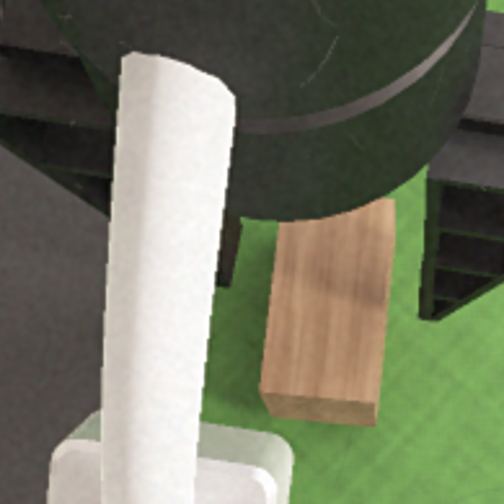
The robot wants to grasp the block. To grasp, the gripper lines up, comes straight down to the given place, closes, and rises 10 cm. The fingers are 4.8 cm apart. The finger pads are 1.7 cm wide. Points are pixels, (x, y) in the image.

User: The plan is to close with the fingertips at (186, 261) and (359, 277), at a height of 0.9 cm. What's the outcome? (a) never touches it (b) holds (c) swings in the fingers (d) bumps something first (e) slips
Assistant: d
